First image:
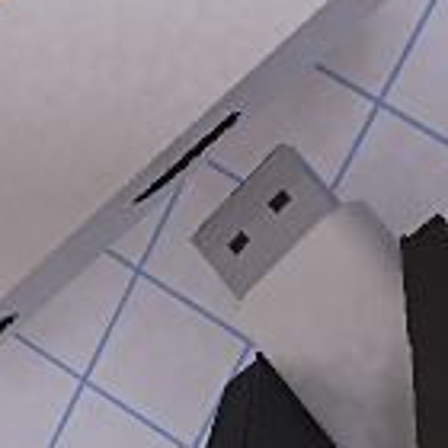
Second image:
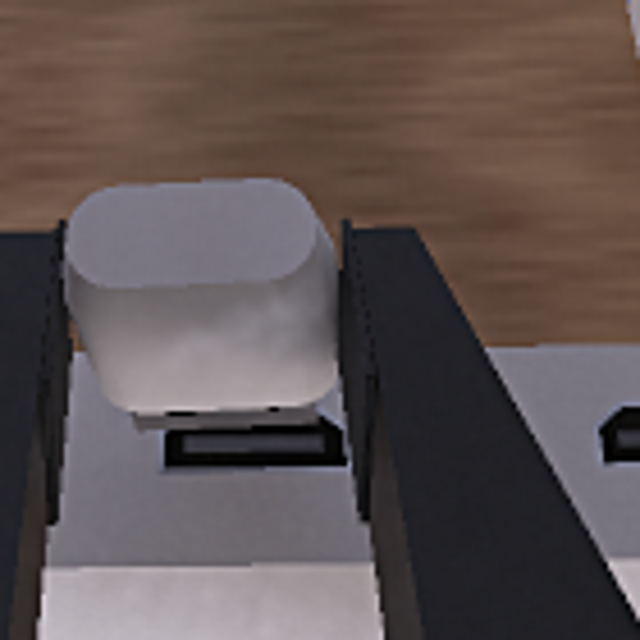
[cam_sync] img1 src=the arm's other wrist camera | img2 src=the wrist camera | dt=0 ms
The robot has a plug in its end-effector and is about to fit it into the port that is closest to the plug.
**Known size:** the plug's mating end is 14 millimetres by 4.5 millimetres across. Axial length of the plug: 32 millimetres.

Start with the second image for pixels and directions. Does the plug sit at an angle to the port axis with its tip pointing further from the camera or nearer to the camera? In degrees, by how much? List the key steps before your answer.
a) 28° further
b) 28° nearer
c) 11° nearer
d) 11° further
Tip at x=226, y=400
30 mm back along its center line: x=192, y=244
If it were straight, that would be at x=233, y=170
The difference has a component of 70.1 px nearer to the camera
At about 12.64 px/mm, that's 70.1 / 12.64 = 5.5 mm
Its rear end leans asin(5.5 / 30) = 11° that way, so its tip points further from the camera
Final answer: d
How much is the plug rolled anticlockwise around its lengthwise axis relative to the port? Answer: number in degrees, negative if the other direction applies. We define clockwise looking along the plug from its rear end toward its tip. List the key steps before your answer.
Across its tip, its midline runs from x=137, y=404 to x=316, y=396
Matched to the port, that would run from x=137, y=405 to x=316, y=396
So it's rolled about 0°
Final answer: 0
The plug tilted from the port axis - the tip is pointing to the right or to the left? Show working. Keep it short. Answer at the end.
Tip at x=226, y=400
30 mm back along its center line: x=192, y=244
If it were straight, that would be at x=233, y=170
The difference has a component of 36.1 px to the left
At about 15.54 px/mm, that's 36.1 / 15.54 = 2.3 mm
Its rear end leans asin(2.3 / 30) = 4° that way, so its tip points to the right
Final answer: Right
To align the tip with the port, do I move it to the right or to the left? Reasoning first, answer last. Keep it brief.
Tip at x=226, y=400, port at x=254, y=439
Gap along the axis ≈ 6.4 mm
Pushed straight in, it lands at x=225, y=440
Its miss has a component of 28.9 px to the left
Scale that way ≈ 12.4 px/mm
Offset = 28.9 / 12.4 = 2.3 mm
Final answer: Right
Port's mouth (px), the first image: x=189, y=156
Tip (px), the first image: x=243, y=191
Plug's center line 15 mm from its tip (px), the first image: x=335, y=302
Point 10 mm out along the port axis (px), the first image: x=249, y=232
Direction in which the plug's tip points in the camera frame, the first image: [-0.62, -0.74, 0.26]
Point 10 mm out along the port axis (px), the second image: x=257, y=375
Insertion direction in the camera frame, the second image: [0.00, 0.61, 0.79]
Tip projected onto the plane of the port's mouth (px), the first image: x=205, y=142
